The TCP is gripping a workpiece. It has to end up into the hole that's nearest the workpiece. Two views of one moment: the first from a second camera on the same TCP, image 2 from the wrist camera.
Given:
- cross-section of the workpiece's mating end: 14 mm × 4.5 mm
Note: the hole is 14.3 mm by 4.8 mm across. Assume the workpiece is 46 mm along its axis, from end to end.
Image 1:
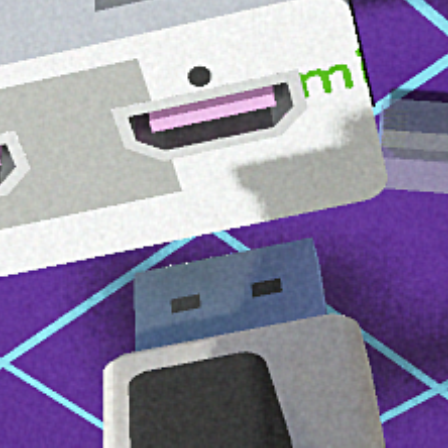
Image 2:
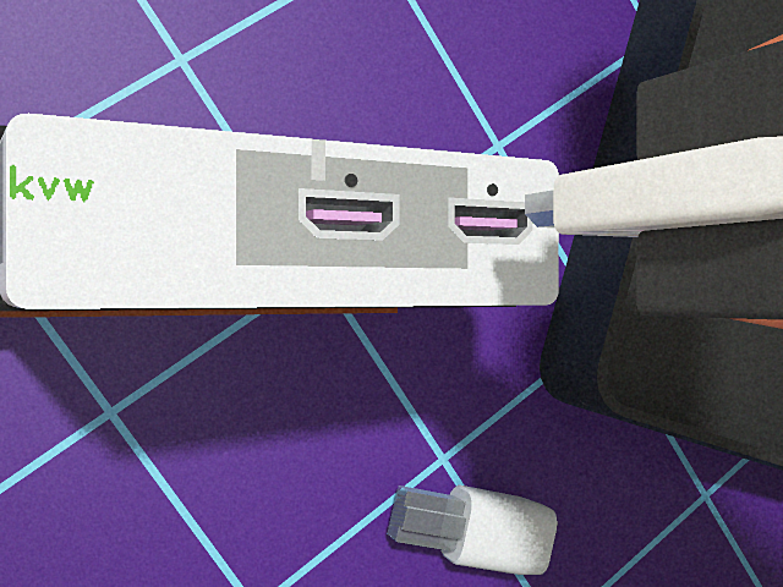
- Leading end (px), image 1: (228, 272)
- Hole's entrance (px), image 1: (213, 119)
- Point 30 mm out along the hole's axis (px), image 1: (241, 399)
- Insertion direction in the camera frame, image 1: [-0.04, -0.57, 0.82]
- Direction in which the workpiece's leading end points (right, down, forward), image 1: [-0.03, -0.57, 0.82]
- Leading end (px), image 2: (563, 213)
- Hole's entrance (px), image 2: (491, 221)
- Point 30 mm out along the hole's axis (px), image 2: (622, 205)
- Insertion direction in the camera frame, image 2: [-0.47, 0.00, 0.88]
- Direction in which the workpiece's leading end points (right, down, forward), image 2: [-0.46, 0.00, 0.89]
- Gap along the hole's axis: 18 mm
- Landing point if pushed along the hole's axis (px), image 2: (491, 222)
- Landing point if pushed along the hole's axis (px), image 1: (213, 119)
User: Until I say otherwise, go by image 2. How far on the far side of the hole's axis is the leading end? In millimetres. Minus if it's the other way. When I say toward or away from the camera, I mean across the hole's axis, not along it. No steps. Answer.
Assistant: 0
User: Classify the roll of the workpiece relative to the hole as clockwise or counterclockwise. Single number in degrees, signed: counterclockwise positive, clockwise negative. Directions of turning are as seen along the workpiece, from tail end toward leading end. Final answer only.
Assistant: 0
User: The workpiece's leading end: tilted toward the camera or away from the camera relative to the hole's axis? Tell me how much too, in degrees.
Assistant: 0 degrees
